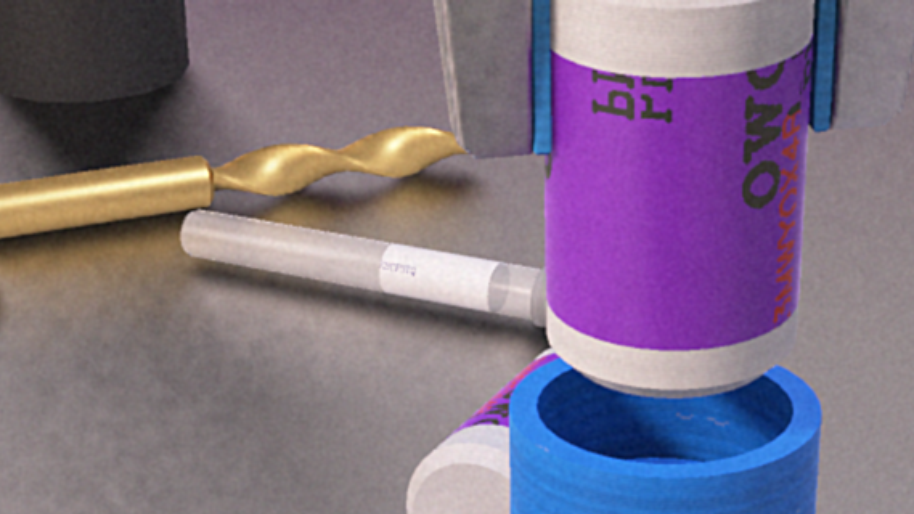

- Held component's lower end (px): (670, 348)
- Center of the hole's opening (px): (664, 405)
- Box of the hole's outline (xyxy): [536, 352, 792, 464]
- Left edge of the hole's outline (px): (536, 402)
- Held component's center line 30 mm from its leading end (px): (676, 50)
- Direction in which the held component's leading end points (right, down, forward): [0.04, 0.87, 0.50]
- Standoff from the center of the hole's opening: 0.007 m
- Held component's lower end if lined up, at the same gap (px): (665, 341)
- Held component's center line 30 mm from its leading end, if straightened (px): (679, 45)
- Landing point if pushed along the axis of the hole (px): (669, 412)

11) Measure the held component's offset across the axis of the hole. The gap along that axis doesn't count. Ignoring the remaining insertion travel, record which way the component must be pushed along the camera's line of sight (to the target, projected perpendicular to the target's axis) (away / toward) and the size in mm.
Away, 2 mm

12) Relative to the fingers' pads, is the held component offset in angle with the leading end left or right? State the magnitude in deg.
0.0°

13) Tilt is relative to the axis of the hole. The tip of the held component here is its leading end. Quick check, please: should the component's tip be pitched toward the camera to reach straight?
Yes

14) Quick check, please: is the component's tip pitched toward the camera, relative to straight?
No

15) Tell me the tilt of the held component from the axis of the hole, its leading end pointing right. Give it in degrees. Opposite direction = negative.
0.4

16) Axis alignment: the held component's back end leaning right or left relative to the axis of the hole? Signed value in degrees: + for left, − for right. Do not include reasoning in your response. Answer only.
0.4
